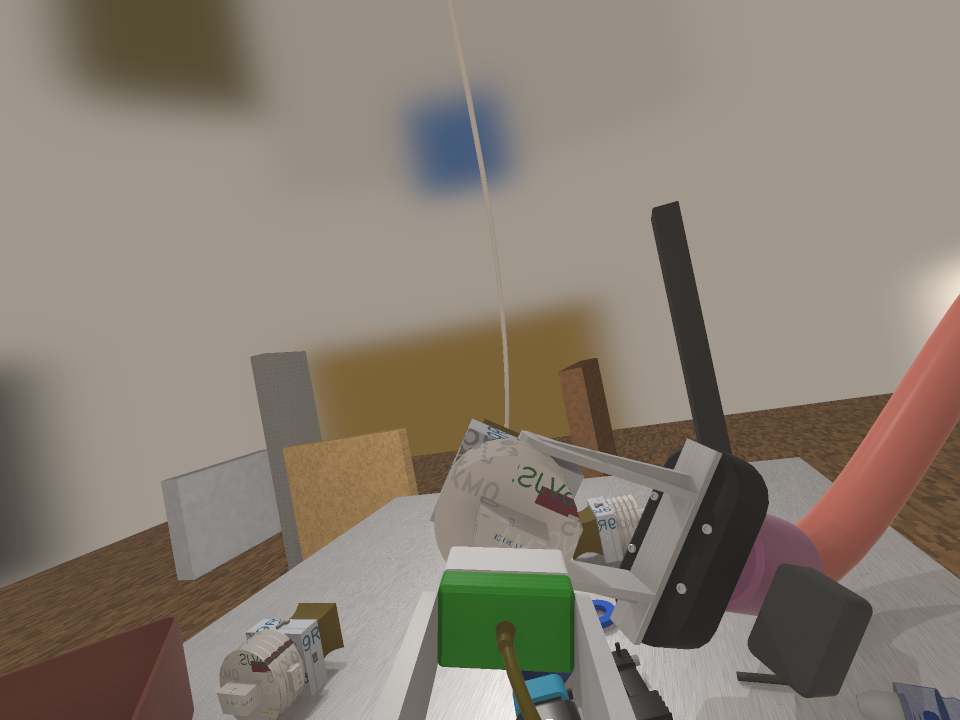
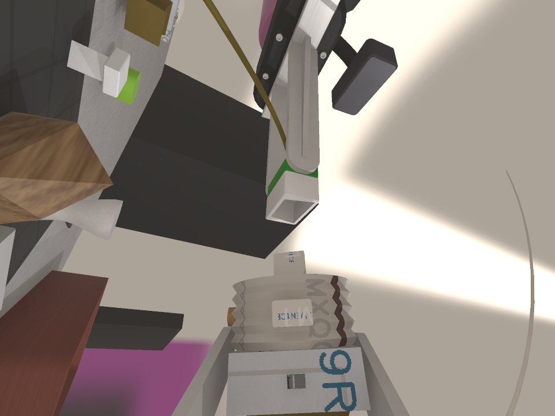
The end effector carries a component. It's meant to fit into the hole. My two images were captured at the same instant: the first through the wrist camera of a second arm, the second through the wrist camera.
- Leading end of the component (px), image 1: [506, 544]
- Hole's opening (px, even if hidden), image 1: [506, 581]
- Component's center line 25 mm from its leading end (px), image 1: [506, 513]
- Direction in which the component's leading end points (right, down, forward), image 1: [-0.04, 0.08, -1.00]
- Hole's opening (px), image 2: [290, 211]
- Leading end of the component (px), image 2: [288, 258]
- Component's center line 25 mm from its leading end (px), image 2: [291, 310]
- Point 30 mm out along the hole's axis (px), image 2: [289, 263]
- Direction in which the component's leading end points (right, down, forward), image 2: [-0.04, -0.89, 0.45]
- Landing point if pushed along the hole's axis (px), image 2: [290, 211]
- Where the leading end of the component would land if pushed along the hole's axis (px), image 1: [506, 582]
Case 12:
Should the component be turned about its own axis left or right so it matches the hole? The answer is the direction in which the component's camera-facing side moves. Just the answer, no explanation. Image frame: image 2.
Right
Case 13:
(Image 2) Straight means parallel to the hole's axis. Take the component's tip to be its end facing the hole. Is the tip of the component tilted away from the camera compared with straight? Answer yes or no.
no
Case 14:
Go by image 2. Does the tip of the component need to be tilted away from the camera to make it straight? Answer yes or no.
yes
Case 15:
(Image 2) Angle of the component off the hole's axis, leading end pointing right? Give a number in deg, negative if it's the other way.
-5
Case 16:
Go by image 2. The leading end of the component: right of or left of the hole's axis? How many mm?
0 mm
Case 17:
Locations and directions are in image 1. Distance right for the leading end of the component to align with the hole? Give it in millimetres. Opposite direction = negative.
0
